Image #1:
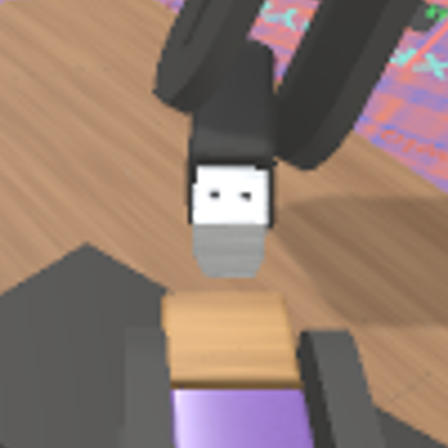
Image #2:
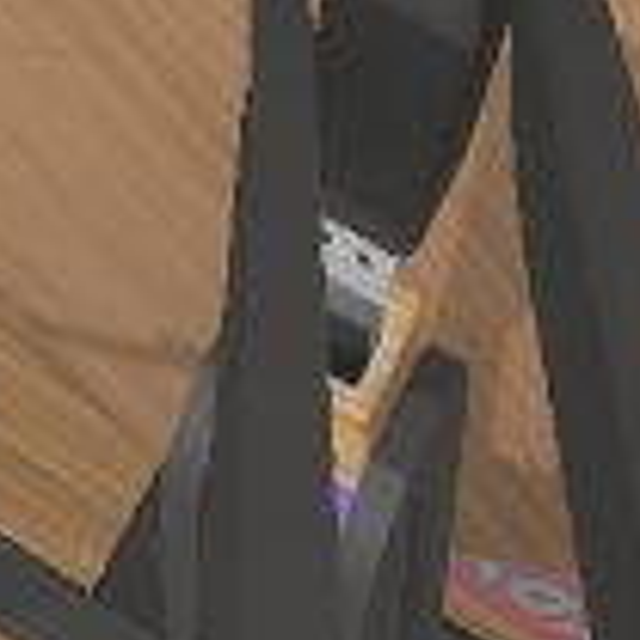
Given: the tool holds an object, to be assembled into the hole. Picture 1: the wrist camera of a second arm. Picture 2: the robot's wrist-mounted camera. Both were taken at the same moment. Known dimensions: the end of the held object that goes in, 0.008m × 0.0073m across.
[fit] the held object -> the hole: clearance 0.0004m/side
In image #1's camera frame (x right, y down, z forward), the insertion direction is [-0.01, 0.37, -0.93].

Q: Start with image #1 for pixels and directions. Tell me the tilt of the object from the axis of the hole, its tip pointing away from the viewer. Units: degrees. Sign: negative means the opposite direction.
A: -1
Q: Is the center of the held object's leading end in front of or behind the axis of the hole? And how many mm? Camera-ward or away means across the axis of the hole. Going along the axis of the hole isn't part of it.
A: 0 mm
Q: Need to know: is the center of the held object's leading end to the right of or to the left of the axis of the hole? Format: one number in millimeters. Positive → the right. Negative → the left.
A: 2
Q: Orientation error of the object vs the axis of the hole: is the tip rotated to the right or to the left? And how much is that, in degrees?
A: Left, 6°
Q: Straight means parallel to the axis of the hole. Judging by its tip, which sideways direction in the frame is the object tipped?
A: Left
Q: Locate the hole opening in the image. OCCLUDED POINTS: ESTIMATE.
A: (221,338)
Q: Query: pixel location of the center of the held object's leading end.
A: (228,251)
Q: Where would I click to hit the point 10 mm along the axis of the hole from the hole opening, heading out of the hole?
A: (215,279)
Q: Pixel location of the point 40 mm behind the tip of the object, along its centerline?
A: (235,86)
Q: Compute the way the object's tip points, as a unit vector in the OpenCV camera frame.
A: [-0.12, 0.37, -0.92]
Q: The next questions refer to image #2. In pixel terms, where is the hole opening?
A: (330,320)
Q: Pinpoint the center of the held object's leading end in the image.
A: (356,240)
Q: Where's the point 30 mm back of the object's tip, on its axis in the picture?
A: (410,41)
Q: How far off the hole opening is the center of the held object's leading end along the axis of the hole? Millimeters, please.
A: 15 mm
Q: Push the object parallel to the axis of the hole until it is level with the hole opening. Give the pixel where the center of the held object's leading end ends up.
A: (351,331)
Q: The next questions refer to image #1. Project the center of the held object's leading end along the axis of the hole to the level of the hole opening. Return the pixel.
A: (240,339)
